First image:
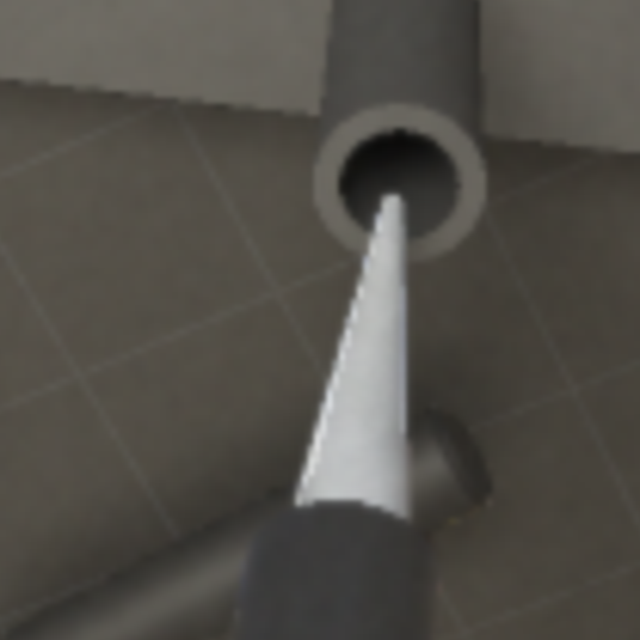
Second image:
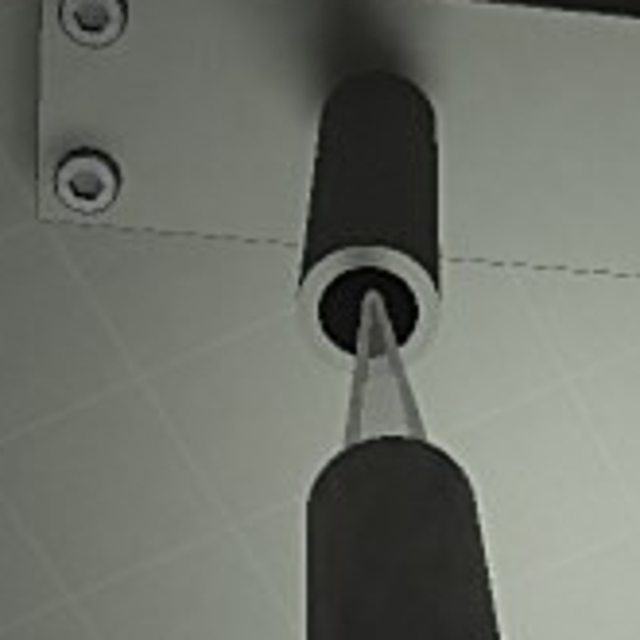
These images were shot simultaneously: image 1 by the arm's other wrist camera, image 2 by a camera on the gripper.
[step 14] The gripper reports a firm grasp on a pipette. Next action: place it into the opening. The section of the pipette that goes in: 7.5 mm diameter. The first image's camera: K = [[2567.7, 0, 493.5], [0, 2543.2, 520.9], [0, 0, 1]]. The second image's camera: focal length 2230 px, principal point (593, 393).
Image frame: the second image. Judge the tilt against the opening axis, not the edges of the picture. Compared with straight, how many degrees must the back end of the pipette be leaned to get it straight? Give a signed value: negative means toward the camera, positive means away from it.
+5°
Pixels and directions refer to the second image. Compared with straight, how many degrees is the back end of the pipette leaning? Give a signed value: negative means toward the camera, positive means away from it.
-5°
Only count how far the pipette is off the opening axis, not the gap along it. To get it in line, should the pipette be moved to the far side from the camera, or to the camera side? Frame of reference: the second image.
To the far side from the camera, 1 mm.
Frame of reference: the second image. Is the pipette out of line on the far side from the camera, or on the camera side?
On the camera side, 1 mm.
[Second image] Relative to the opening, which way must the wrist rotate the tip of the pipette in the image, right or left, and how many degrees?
Right, 2 degrees
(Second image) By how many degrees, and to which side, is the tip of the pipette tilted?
2° to the left
